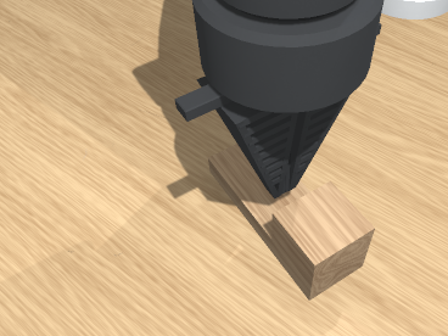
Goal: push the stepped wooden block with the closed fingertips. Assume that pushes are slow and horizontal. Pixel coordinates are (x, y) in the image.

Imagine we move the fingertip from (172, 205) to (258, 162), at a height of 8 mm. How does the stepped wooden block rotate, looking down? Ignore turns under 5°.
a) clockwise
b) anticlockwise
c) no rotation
a
